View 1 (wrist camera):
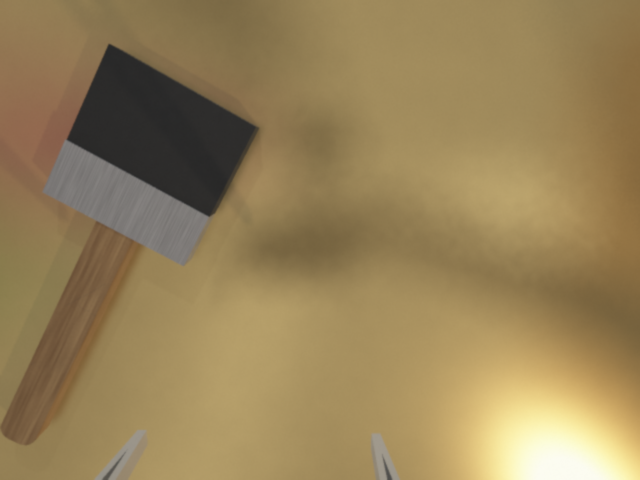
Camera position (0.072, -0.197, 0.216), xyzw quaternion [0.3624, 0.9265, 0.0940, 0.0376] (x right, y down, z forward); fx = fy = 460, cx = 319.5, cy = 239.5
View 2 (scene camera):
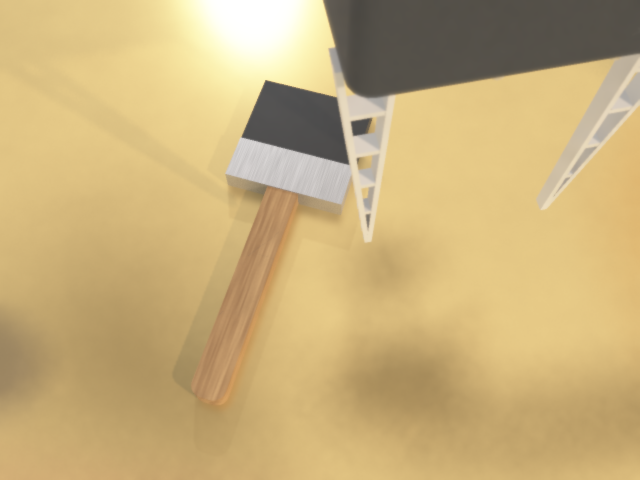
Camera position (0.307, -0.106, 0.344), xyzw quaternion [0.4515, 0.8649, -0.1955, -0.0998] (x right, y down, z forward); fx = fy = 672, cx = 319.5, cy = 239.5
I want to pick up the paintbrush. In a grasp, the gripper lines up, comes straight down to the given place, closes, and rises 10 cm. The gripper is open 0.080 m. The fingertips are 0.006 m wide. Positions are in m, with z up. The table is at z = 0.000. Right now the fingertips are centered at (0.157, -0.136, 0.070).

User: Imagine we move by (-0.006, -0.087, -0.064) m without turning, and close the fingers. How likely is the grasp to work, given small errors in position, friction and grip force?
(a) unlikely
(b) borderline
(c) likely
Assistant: c

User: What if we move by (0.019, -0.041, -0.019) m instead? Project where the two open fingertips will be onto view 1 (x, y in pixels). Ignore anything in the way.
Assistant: (55, 367) and (259, 371)

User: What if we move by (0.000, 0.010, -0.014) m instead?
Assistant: (179, 431) and (384, 434)

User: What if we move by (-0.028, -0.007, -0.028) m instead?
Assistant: (207, 342) and (404, 345)

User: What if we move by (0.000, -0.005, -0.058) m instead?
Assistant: (184, 355) and (351, 358)
